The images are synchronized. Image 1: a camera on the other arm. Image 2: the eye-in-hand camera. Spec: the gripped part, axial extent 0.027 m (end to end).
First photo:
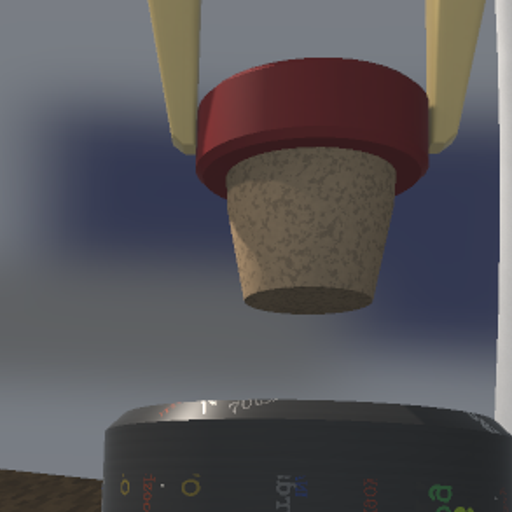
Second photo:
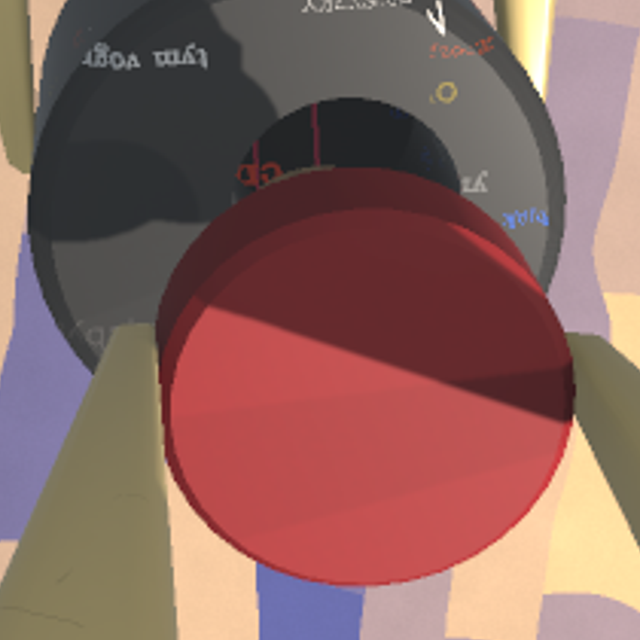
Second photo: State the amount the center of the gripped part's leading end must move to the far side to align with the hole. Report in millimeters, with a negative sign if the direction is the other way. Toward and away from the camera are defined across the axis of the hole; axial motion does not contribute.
3.3
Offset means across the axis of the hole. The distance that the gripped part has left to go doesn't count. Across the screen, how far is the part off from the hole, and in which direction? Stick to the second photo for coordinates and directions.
3.6 mm to the left
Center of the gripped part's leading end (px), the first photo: [307, 301]
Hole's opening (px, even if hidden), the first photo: [269, 419]
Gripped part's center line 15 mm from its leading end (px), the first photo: [309, 189]
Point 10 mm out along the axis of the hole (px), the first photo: [271, 343]
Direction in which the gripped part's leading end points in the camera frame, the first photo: [-0.04, 0.99, -0.13]
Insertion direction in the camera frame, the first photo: [-0.04, 0.99, -0.13]
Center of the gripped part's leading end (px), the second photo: [320, 254]
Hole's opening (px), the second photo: [346, 206]
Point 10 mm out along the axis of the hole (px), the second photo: [362, 250]
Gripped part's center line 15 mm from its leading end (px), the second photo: [344, 335]
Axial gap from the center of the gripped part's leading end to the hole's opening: 15.3 mm
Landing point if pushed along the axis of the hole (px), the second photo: [299, 187]
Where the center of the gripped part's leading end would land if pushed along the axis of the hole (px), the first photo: [305, 418]
